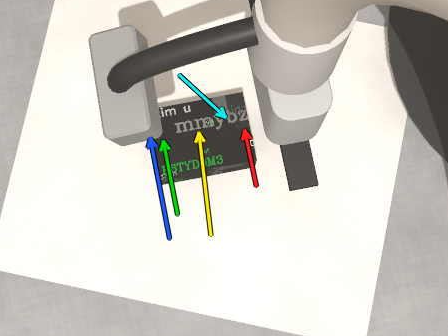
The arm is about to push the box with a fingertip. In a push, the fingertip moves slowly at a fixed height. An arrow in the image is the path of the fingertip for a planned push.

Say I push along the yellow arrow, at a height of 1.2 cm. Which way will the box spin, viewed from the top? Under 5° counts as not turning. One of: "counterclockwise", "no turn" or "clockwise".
no turn
